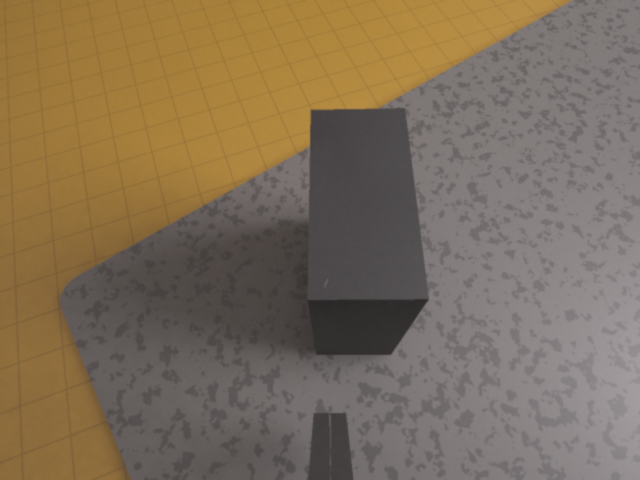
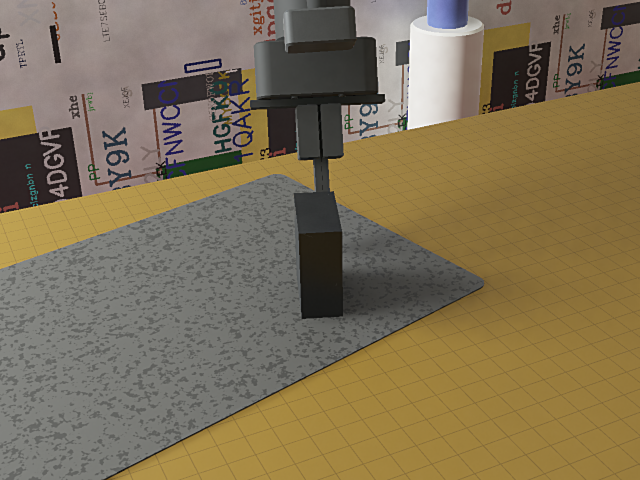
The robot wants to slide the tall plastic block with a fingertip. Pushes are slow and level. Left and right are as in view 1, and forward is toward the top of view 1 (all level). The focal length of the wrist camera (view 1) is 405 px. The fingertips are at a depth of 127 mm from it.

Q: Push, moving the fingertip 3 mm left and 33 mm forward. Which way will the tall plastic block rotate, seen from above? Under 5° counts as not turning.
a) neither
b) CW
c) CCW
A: b

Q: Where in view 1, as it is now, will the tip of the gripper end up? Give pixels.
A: (320, 332)
